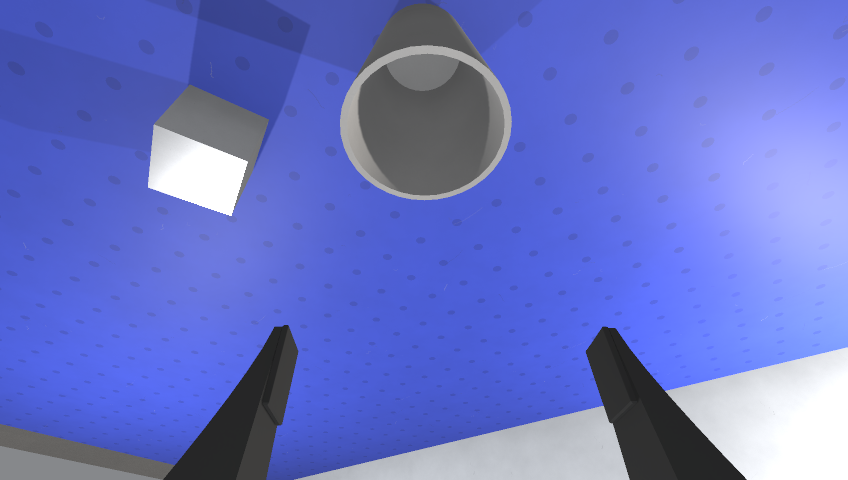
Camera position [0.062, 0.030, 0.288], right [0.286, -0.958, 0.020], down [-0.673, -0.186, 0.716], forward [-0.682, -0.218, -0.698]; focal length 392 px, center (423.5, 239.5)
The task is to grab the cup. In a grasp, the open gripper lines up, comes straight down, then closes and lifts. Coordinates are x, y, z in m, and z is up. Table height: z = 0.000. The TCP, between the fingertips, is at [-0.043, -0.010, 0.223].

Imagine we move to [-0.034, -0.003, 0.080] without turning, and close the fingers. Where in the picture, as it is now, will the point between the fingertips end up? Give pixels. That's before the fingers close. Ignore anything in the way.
[423, 99]

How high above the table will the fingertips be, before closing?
0.080 m

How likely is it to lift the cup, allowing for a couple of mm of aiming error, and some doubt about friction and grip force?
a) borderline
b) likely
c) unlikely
b
